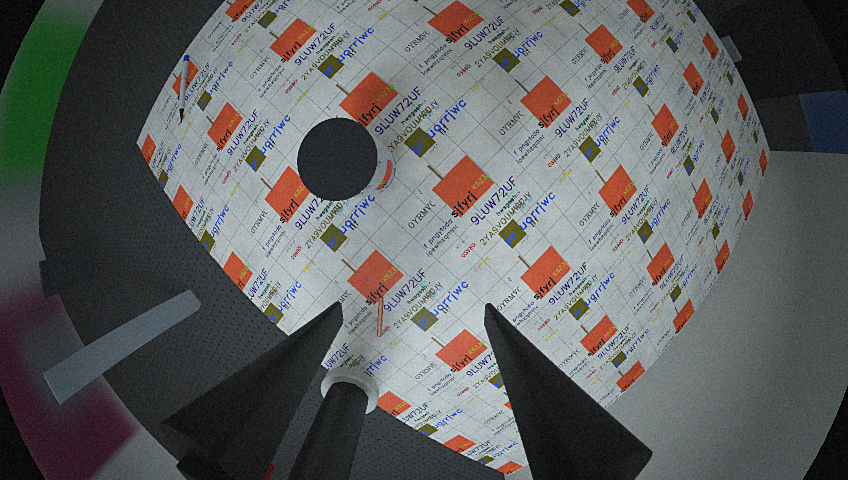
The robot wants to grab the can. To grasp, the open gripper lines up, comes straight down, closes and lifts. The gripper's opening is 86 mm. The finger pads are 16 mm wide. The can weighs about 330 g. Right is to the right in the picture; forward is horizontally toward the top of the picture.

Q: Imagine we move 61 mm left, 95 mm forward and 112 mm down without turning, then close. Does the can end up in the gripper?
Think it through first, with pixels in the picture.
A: Open fingertips: (313, 168) and (399, 163)
Their height above the table: 68 mm
Way in: clear.
The fingers overlap it by 54 mm from their tips.
Width at the pads: 65 mm
Once gripped, the pads press on it head-on.
Weight: about 330 g
Center of mass: (355, 164), 2 mm horizontally from the middle of where it's gripped
The pads can hold that.
Answer: Yes

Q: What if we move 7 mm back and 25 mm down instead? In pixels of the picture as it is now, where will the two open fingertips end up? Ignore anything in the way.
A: (353, 306) and (477, 307)

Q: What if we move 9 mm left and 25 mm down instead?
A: (339, 295) and (464, 297)

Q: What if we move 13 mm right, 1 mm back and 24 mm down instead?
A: (370, 299) and (496, 298)

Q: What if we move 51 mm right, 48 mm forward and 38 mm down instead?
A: (426, 225) and (546, 226)

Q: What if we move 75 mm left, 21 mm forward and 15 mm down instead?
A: (251, 268) and (362, 272)

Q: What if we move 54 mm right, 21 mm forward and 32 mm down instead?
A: (430, 266) and (549, 264)

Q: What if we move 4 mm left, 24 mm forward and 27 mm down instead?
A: (345, 262) and (473, 263)

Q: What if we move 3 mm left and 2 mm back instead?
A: (338, 315) and (479, 317)
